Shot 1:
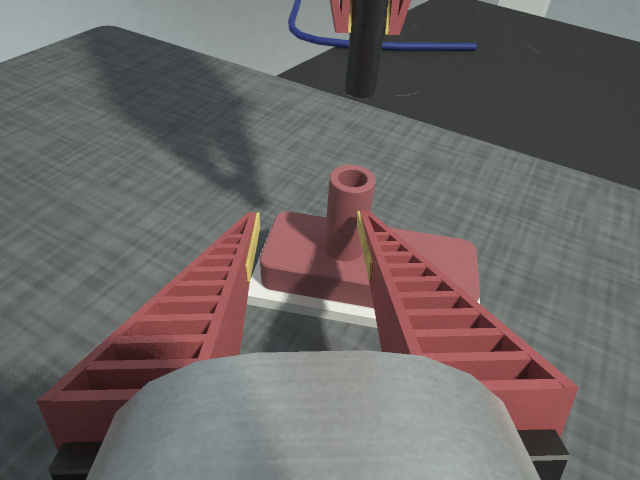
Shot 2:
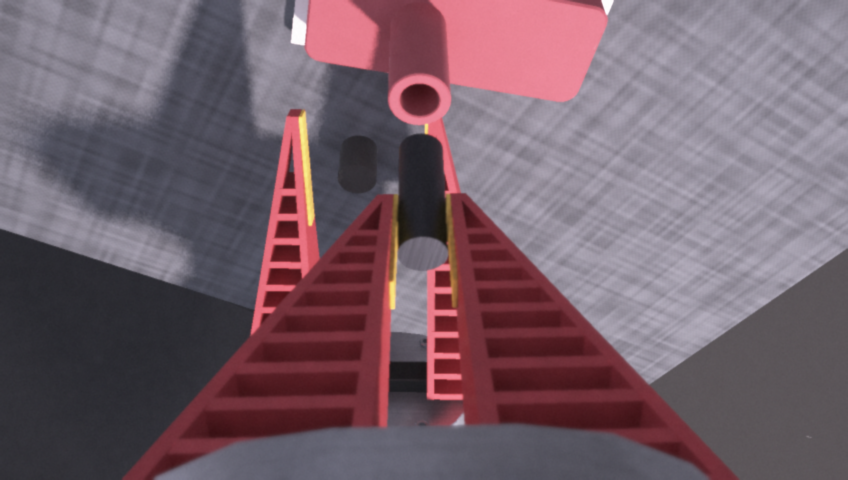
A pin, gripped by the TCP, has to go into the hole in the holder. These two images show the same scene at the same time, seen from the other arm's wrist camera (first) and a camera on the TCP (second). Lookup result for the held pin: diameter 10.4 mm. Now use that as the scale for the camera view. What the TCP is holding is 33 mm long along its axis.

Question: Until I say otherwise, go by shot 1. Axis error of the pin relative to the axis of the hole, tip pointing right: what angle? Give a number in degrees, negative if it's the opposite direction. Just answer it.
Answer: 0.0

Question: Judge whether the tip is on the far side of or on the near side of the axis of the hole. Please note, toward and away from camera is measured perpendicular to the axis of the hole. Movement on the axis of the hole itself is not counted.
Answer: far side

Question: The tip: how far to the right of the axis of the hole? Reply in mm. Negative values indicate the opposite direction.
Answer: -1.0

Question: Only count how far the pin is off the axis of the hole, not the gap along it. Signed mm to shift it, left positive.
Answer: -1.0 mm
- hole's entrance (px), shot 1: [352, 177]
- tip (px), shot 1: [360, 90]
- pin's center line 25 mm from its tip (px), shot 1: [369, 10]
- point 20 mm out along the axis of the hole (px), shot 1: [358, 129]
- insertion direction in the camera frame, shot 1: [-0.05, 0.71, 0.70]
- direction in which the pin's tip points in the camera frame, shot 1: [-0.05, 0.71, 0.70]
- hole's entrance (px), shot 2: [419, 100]
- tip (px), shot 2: [421, 150]
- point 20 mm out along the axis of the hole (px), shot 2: [420, 149]
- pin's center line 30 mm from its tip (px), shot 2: [422, 244]
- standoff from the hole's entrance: 30.0 mm
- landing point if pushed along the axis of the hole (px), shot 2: [419, 75]
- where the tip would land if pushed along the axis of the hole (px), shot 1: [351, 164]
